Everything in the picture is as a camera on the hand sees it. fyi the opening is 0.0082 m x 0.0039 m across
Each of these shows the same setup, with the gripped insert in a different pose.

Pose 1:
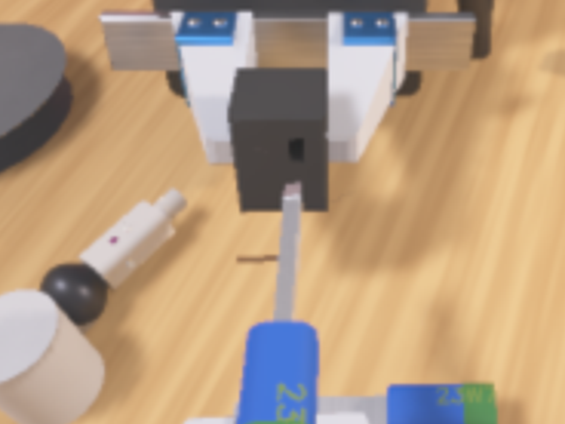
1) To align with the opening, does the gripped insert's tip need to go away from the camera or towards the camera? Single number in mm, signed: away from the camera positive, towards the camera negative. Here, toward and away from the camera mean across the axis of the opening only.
0.0
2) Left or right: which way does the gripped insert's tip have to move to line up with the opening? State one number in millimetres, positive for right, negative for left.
0.0
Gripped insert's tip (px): [293, 194]
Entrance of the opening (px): [296, 150]
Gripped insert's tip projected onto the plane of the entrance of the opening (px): [296, 150]

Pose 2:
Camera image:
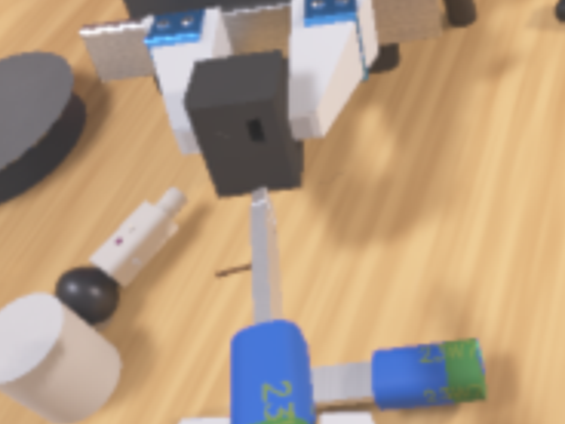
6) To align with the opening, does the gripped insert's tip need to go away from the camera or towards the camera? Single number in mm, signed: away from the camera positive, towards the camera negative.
-0.6
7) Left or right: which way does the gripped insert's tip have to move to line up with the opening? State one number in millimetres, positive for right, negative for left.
-4.0
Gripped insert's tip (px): [262, 199]
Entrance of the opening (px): [255, 131]
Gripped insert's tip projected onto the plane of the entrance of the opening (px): [270, 135]

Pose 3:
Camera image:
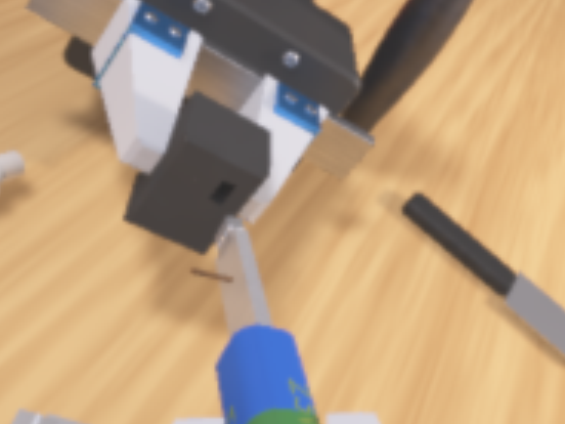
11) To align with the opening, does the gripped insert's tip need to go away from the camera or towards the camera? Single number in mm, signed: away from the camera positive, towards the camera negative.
2.9
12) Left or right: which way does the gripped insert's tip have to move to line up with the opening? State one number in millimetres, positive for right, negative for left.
-2.4
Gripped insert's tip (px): [227, 228]
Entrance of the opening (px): [222, 192]
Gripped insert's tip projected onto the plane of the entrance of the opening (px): [232, 185]

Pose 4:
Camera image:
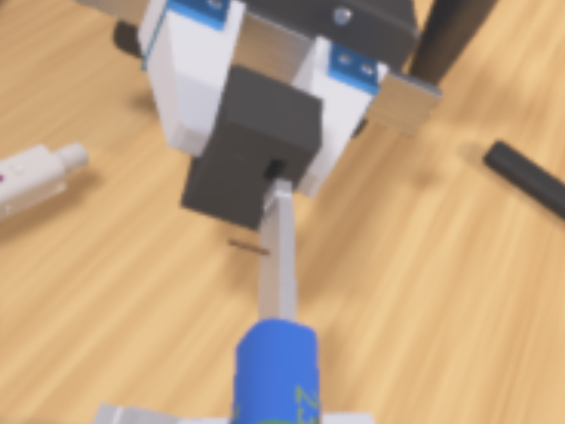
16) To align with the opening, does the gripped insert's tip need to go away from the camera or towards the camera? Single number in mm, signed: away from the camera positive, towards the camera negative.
1.9
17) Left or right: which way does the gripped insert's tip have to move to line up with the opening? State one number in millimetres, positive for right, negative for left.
-1.1
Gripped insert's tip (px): [276, 190]
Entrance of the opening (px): [274, 170]
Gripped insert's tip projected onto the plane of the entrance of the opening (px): [279, 165]

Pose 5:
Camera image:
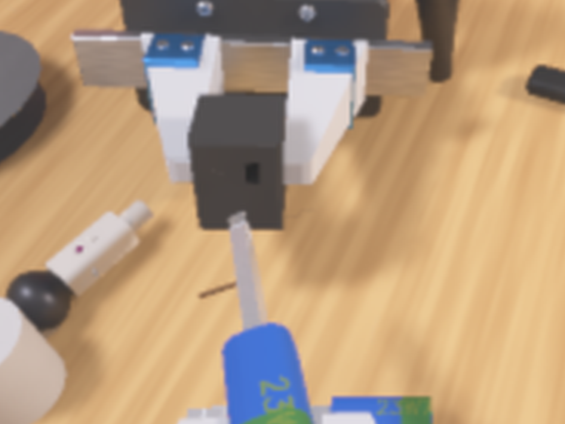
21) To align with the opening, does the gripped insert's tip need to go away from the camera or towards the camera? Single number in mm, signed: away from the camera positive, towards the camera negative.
4.4
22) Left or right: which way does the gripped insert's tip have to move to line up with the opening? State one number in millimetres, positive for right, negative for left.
1.2
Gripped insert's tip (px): [240, 225]
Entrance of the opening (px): [252, 173]
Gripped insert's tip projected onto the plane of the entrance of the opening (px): [249, 161]

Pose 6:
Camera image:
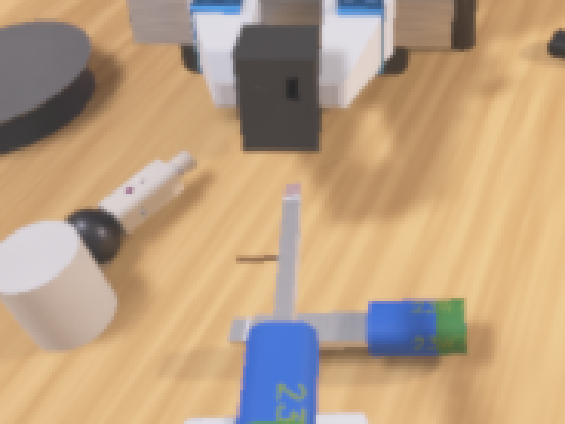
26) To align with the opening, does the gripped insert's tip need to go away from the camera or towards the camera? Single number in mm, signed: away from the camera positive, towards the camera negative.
-0.5
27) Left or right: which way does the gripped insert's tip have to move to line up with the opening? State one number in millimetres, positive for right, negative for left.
-4.1
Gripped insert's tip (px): [293, 194]
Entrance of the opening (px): [291, 89]
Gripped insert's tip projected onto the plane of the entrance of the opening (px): [305, 92]

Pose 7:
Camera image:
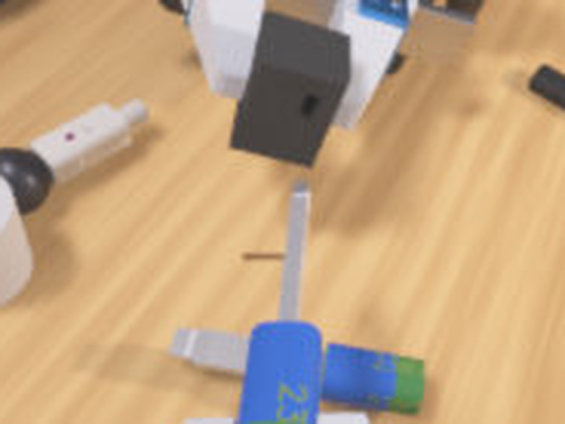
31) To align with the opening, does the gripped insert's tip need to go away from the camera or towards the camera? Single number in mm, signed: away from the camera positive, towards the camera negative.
-3.1
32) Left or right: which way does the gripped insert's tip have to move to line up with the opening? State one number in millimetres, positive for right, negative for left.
0.1
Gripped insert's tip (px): [301, 191]
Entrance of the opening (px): [309, 106]
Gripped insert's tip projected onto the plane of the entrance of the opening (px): [308, 115]

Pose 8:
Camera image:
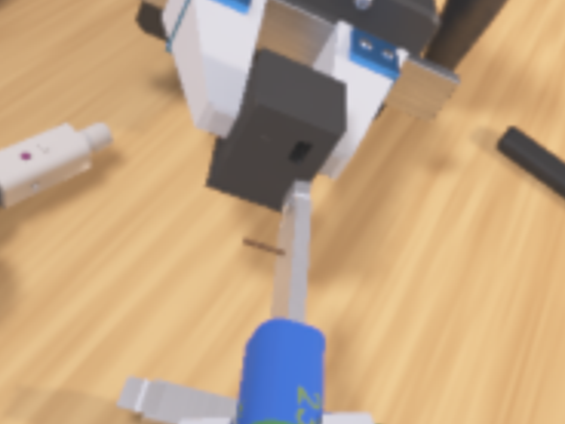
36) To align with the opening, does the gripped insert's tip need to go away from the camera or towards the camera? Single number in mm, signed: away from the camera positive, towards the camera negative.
0.0
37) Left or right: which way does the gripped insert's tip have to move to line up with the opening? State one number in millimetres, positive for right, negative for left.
-0.1
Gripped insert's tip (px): [297, 191]
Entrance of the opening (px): [299, 152]
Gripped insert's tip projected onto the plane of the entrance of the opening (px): [300, 152]
